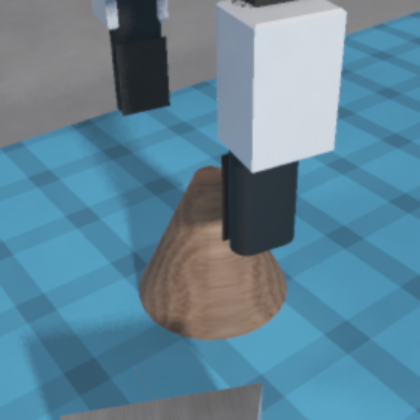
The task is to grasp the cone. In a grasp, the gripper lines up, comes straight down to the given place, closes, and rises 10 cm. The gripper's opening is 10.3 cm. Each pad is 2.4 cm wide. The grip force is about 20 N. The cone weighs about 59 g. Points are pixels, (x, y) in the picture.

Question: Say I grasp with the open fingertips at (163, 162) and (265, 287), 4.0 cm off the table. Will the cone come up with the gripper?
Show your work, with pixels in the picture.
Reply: Way in: clear.
The fingers overlap it by 2.2 cm from their tips.
Width at the pads: 3.3 cm
Once gripped, the pads press on it about 25° from head-on.
Weight: about 59 g
Center of mass: (212, 253), 0.1 cm horizontally from the middle of where it's gripped
The pads can hold that.
Answer: Yes
